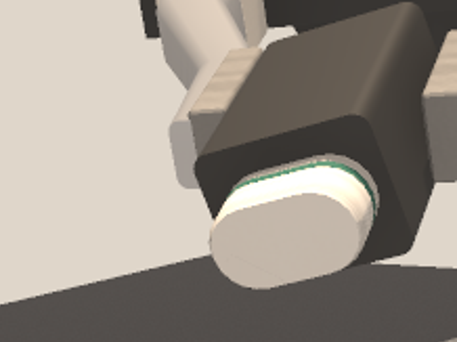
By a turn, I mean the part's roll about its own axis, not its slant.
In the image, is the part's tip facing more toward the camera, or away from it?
Toward
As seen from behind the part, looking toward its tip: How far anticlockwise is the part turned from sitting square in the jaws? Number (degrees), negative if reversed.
-12
